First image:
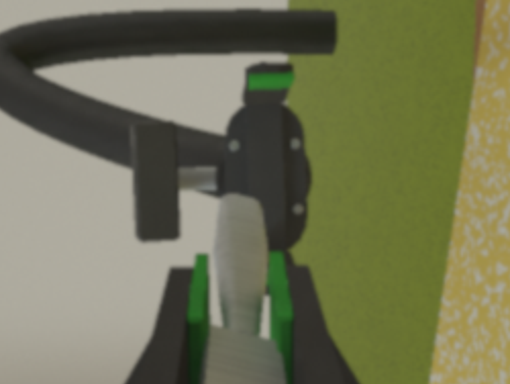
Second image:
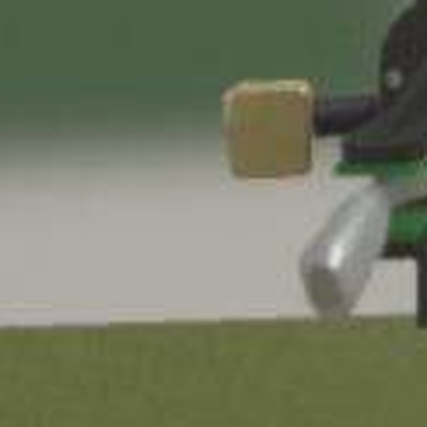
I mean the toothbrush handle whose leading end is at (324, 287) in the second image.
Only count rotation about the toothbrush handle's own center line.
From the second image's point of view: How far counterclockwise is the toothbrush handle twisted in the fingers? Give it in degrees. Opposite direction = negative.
16
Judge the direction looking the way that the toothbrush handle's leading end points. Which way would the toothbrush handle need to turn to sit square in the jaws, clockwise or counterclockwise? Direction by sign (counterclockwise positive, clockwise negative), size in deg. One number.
16
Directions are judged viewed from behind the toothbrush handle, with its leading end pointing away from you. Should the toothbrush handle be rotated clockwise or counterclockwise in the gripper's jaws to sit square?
counterclockwise
